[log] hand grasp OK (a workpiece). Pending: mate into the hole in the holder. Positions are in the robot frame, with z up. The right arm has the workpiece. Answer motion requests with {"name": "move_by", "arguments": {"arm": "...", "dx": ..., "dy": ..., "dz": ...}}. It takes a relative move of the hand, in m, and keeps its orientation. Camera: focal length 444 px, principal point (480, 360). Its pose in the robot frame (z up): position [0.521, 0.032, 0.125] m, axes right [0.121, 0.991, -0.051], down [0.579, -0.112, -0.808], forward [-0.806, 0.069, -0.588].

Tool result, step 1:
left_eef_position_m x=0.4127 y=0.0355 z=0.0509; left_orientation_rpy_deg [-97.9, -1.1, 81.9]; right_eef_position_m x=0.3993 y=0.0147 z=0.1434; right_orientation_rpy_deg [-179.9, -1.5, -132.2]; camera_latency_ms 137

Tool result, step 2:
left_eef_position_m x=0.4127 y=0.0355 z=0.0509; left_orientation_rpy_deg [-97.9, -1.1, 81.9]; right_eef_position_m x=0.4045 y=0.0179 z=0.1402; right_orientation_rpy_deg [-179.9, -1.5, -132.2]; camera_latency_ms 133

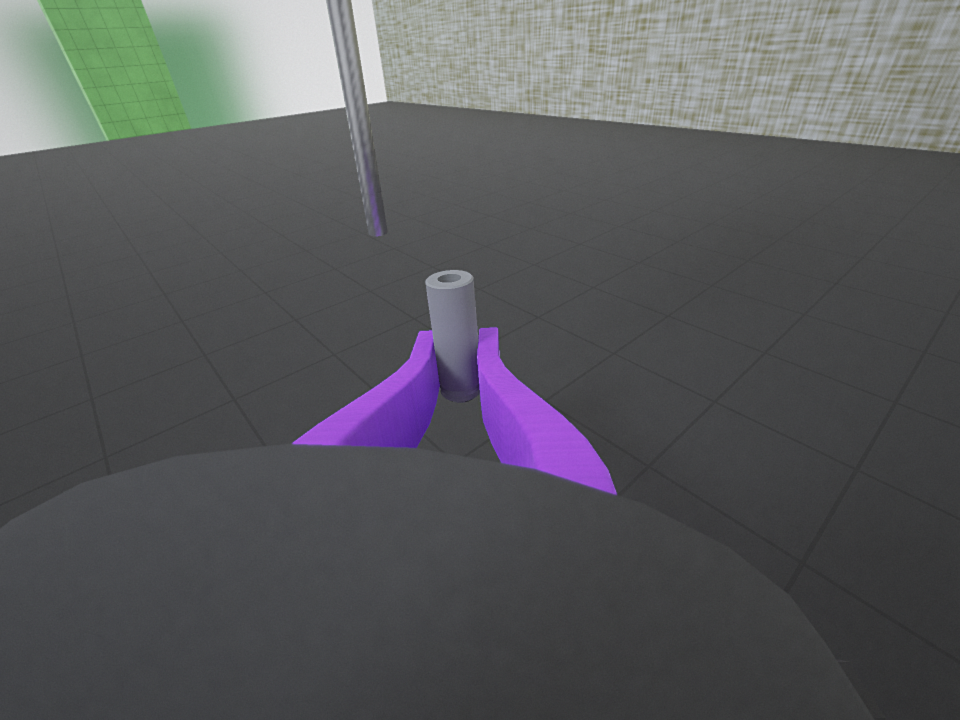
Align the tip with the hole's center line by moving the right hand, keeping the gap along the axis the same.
{"name": "move_by", "arguments": {"arm": "right", "dx": 0.0155, "dy": 0.0171, "dz": 0.0013}}
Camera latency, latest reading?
133 ms
